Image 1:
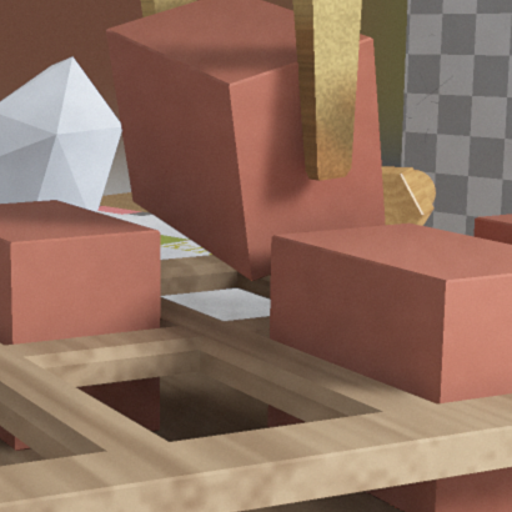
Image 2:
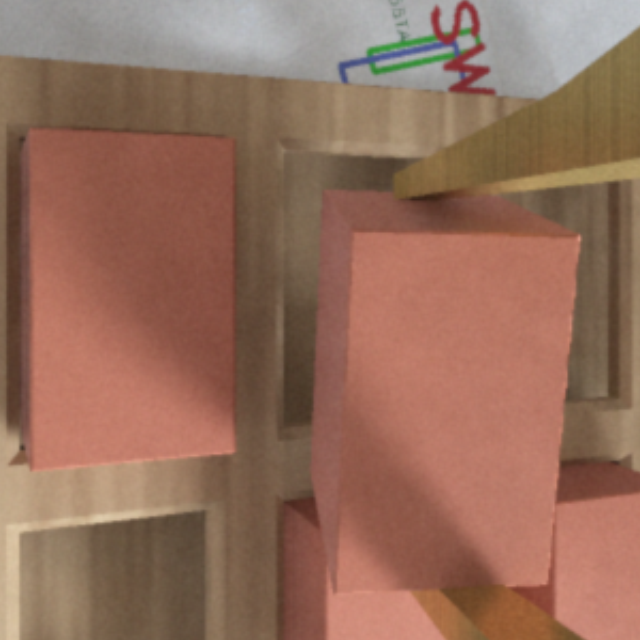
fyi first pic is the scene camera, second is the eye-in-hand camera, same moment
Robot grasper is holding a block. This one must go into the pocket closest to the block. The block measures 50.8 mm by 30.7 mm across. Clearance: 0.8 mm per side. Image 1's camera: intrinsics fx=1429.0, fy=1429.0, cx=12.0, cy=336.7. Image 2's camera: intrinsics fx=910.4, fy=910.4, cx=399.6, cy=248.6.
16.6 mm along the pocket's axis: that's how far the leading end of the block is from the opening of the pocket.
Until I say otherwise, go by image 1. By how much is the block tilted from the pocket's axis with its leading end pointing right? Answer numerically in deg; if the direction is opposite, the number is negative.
7
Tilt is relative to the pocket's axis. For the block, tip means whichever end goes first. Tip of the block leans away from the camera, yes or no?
Yes
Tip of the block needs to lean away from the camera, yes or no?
No
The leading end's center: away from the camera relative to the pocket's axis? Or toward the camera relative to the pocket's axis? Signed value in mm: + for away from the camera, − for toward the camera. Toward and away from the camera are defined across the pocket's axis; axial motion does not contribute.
-6.7
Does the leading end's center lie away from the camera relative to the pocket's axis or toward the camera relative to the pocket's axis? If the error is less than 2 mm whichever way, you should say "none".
toward
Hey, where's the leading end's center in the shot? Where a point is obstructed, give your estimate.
x=252, y=217
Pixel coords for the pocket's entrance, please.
x=233, y=287
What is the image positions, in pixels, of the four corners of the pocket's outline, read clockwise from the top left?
x=114, y=274, x=237, y=262, x=366, y=302, x=227, y=318
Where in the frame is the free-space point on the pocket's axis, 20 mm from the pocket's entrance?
x=234, y=196
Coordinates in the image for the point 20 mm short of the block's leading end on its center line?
x=242, y=128
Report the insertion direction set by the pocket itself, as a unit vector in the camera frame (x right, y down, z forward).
[0.02, 0.97, 0.23]
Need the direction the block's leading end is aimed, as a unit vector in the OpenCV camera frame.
[0.18, 0.86, 0.47]
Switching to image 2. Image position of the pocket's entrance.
x=367, y=287
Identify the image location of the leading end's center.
x=402, y=334
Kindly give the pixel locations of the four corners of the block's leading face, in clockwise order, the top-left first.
x=322, y=189, x=497, y=195, x=476, y=467, x=310, y=470
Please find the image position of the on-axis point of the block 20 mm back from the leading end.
x=425, y=370
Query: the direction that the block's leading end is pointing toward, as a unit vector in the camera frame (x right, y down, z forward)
[-0.17, -0.19, 0.97]
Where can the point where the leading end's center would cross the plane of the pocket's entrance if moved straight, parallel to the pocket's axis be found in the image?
x=366, y=327
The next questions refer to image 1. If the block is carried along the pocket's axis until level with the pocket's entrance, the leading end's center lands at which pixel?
x=251, y=294
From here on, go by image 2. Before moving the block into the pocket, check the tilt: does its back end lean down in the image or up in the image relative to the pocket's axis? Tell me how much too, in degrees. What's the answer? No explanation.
13° down
